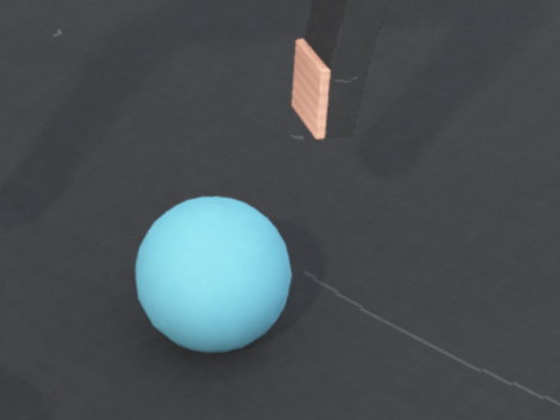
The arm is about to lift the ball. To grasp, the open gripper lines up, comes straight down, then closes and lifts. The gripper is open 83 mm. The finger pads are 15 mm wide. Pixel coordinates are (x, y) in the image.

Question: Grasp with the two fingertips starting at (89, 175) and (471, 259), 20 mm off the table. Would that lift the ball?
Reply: No
